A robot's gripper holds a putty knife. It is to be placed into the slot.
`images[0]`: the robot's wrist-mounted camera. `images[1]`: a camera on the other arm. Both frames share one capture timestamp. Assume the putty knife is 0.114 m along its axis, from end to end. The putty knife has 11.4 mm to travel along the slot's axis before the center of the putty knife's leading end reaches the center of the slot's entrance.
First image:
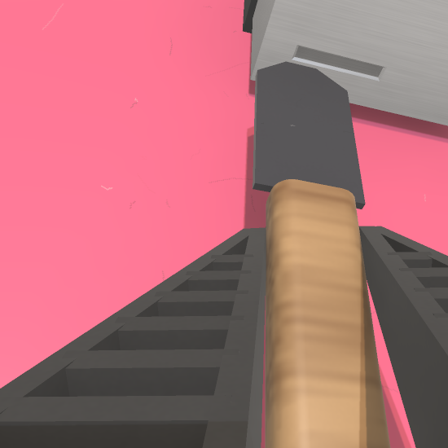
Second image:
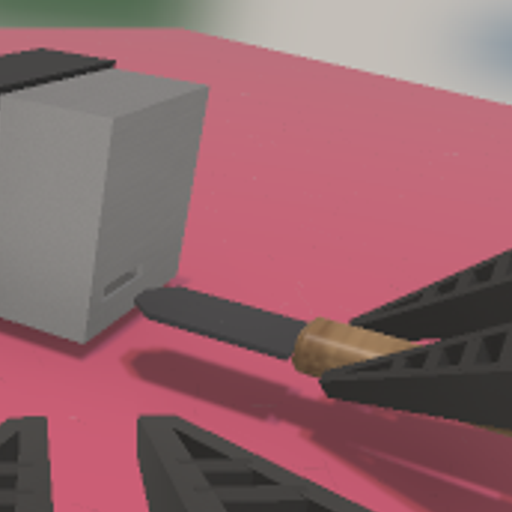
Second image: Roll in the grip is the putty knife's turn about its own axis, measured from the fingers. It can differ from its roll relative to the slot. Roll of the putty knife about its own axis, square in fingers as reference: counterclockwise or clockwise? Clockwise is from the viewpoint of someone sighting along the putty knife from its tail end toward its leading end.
clockwise
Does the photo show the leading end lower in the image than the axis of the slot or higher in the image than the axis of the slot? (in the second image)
lower
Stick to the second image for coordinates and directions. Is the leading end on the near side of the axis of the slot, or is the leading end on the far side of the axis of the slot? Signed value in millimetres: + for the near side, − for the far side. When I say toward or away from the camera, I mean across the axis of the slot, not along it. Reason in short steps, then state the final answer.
The second image: leading end at x=139, y=295, slot at x=123, y=281
The first image: leading end at x=300, y=66, slot at x=339, y=63
Let g be the gap along the axis, d the offset away from the second image's camera, and s the offset downward in the second image
s ≈ 2.6 mm
In the second image it looks 5.8 mm out along the axis: 0.94 g + 0.35 d = 5.8
In the first image it looks -10.8 mm across the axis (right is positive): 0.62 d - 0.78 s = -10.8
Solving: g = 11.4 mm, d = -14.1 mm
So: 14.1
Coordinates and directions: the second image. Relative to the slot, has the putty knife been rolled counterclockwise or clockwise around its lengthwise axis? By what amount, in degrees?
0 degrees
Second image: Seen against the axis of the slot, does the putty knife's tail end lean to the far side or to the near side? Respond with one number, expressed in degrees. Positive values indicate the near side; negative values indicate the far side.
0
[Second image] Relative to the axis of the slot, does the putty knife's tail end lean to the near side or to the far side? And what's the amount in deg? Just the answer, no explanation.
0 degrees
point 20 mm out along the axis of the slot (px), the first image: x=345, y=104
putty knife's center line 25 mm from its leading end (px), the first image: x=304, y=124
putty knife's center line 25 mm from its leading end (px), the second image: x=217, y=317
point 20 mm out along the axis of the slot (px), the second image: x=181, y=298
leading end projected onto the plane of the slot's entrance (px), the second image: x=105, y=285
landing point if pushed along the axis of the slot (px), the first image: x=299, y=44
